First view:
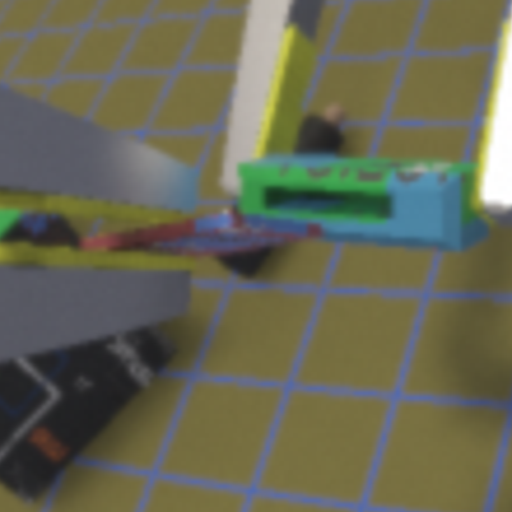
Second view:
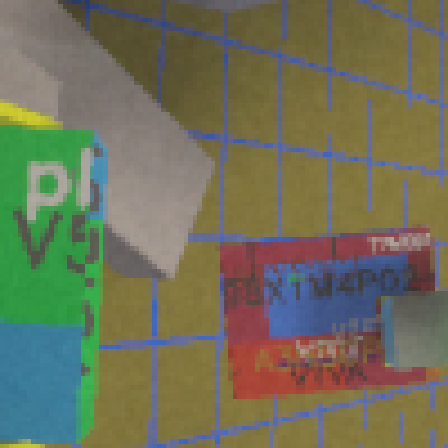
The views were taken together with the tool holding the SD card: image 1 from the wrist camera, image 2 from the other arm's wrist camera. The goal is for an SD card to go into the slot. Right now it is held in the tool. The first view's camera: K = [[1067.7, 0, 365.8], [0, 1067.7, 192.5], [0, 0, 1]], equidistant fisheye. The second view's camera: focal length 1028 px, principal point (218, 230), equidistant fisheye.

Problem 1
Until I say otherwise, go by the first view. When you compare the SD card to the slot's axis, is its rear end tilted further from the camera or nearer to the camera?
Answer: nearer
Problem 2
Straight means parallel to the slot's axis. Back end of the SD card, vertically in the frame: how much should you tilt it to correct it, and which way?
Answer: 10°, down
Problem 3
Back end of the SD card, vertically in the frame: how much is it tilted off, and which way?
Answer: 10°, up
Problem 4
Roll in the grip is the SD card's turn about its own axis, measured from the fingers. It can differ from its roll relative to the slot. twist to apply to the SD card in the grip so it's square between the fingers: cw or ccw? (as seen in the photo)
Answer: cw
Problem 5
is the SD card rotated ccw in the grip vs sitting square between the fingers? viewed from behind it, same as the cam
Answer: yes
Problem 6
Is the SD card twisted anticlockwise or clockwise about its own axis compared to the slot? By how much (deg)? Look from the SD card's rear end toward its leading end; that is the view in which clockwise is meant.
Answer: 13° anticlockwise
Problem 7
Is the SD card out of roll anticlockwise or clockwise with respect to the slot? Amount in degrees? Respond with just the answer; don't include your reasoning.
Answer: 13° anticlockwise
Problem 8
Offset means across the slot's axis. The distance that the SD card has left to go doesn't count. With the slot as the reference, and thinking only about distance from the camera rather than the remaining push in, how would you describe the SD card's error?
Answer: Further from the camera than the target
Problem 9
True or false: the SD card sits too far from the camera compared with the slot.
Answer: True
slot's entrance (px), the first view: (326, 201)
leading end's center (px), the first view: (254, 242)
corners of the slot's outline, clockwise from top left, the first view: (263, 185), (393, 193), (393, 218), (264, 209)
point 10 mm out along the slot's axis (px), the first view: (296, 211)
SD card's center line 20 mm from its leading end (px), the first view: (196, 237)
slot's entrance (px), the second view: (98, 302)
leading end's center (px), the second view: (226, 323)
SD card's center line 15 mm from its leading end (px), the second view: (324, 314)
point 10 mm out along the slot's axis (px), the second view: (166, 306)
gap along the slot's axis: 1.98 cm
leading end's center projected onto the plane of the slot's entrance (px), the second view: (96, 317)
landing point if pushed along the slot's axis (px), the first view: (316, 220)
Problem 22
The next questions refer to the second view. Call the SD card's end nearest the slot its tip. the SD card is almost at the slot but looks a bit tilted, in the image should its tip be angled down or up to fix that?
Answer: its tip should be angled up.
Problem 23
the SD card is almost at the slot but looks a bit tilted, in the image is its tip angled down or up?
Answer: its tip is angled down.
